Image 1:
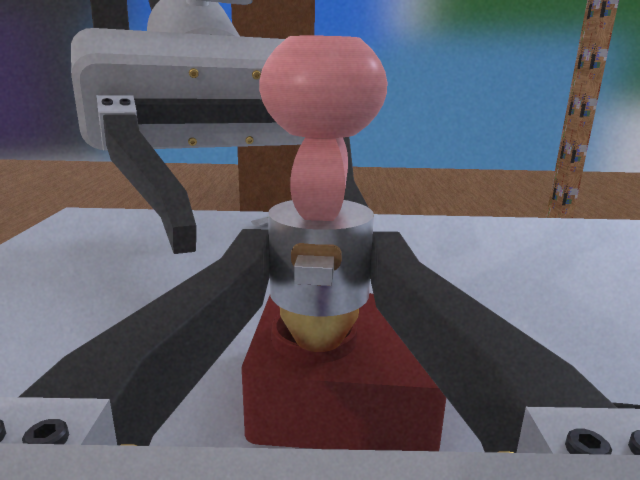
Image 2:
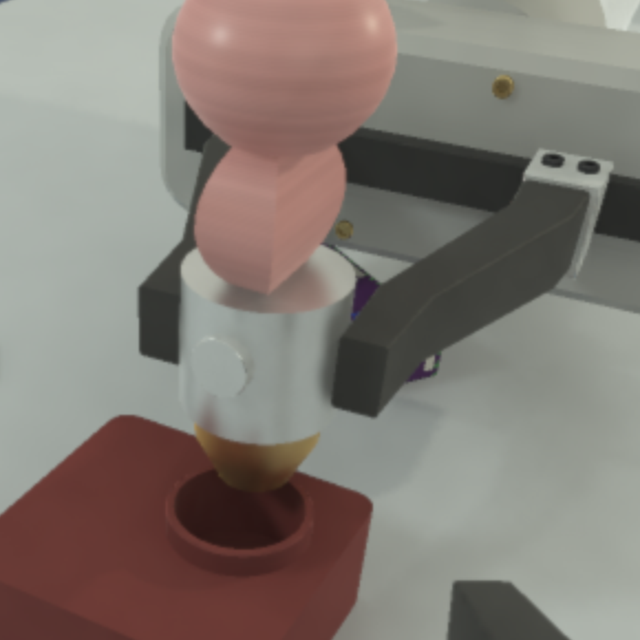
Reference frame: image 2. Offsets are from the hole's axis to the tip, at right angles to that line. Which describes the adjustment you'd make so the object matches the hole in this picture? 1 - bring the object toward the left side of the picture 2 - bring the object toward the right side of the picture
1

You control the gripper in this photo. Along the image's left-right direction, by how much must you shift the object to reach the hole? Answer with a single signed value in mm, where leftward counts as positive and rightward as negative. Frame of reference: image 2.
+2.4 mm

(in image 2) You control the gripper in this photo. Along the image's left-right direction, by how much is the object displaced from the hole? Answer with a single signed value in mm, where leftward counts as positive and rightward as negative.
-2.4 mm

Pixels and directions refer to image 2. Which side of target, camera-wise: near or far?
Far.

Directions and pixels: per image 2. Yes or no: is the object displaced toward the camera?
No
